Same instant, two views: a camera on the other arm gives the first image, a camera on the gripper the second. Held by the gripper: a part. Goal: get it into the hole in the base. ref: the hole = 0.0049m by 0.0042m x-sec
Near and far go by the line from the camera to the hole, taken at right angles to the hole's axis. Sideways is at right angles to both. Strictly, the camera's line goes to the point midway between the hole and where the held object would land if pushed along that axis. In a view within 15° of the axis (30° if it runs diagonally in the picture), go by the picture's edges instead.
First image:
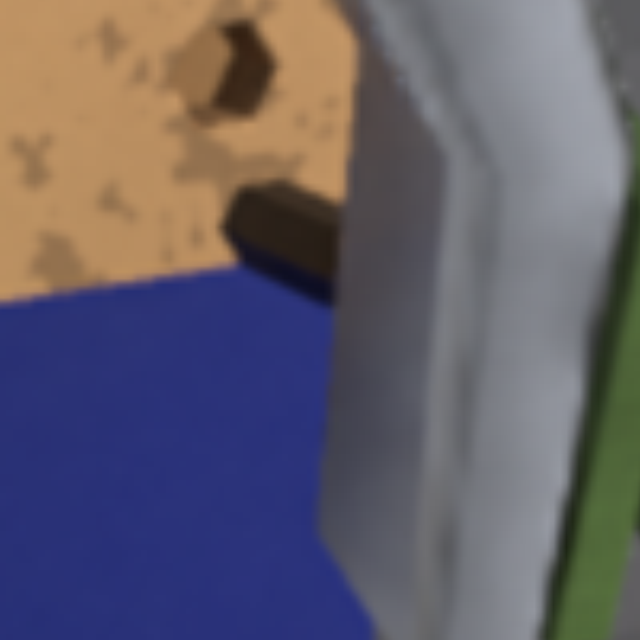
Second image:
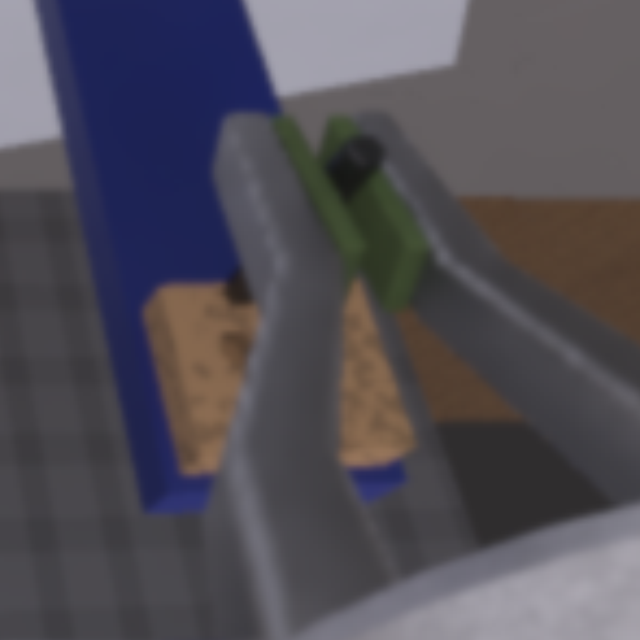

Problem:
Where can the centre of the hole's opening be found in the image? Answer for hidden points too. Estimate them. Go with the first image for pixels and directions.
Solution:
(225, 76)
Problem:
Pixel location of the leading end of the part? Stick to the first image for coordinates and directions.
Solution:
(259, 221)
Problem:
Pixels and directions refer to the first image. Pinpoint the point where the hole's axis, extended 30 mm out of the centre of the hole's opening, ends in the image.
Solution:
(564, 209)
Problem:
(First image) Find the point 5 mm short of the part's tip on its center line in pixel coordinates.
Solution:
(311, 244)
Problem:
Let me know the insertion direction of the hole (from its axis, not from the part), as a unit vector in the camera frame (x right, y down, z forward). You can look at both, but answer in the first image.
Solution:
[-0.51, -0.09, 0.86]
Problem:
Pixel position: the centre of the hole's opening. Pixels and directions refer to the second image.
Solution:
(239, 347)
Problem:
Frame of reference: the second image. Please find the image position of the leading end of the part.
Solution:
(236, 294)
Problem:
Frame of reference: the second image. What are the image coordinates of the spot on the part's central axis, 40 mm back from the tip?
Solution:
(357, 161)
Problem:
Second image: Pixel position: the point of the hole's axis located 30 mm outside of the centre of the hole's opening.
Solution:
(324, 262)
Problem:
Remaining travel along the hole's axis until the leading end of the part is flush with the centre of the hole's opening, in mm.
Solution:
3 mm
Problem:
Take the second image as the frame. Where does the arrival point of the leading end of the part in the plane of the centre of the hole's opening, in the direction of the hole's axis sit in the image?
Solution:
(228, 303)
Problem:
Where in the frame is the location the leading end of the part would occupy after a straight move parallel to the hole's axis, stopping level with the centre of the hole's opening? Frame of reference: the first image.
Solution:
(225, 205)
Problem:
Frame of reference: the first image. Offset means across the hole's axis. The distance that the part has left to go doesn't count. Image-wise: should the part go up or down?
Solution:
Up
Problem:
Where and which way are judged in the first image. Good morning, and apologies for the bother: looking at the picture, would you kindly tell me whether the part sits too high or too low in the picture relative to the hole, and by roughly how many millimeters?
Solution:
Too low, by 5 mm
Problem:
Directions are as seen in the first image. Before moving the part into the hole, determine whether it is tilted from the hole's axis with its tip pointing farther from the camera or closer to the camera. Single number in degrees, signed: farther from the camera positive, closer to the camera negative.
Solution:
0
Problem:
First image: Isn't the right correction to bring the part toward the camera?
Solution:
Yes
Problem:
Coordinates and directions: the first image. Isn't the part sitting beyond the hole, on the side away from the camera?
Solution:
Yes
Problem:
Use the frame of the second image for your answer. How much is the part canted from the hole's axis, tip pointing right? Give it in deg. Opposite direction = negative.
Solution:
0
